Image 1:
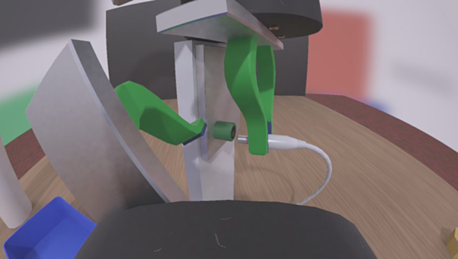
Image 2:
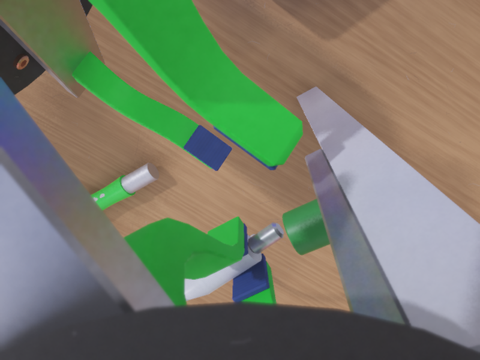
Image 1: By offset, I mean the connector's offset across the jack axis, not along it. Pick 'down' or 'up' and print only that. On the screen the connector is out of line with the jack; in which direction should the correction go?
up

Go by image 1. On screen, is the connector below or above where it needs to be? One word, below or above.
below

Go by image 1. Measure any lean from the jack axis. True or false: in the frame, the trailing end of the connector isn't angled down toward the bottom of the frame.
True

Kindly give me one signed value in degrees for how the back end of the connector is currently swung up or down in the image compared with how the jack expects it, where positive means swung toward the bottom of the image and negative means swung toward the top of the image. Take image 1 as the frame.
-4°

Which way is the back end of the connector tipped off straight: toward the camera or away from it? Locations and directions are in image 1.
The back end is tipped away from the camera.

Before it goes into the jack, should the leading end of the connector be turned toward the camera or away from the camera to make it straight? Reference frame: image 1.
away

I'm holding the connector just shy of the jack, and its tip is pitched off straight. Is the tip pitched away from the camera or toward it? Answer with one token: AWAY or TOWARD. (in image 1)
TOWARD
